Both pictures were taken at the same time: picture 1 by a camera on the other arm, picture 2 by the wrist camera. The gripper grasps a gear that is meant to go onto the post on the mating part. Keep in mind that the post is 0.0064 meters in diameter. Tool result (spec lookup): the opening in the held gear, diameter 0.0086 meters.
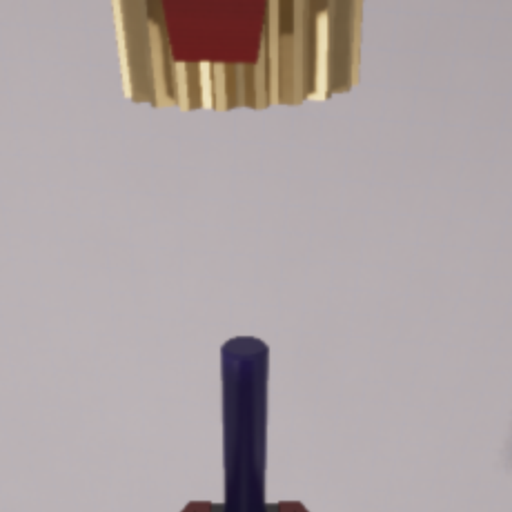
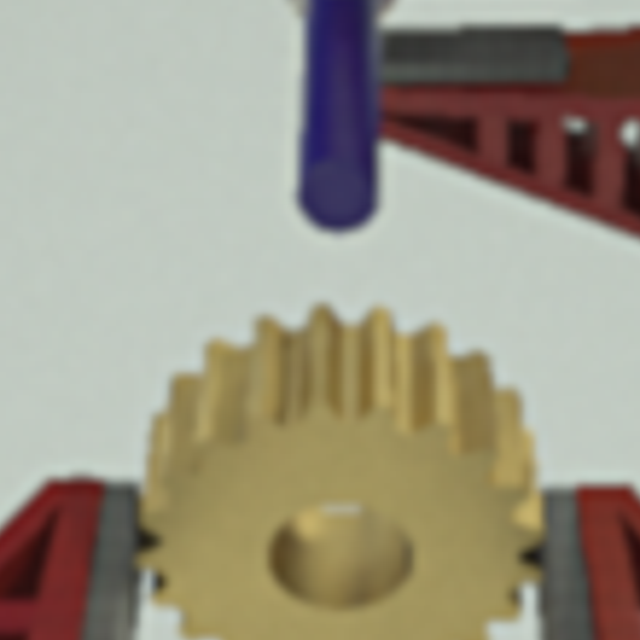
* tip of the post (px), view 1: (244, 345)
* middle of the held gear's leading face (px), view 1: (241, 85)
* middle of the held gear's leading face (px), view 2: (341, 458)
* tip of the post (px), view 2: (338, 201)
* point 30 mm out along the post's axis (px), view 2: (333, 465)
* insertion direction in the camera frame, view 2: [0.01, -0.68, 0.73]
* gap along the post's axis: 28.9 mm
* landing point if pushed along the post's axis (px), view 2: (344, 205)
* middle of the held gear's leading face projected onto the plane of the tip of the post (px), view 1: (241, 346)
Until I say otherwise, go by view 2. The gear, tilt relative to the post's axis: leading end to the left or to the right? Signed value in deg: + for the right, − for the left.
0
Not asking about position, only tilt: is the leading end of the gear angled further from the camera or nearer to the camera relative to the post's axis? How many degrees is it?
2 deg nearer
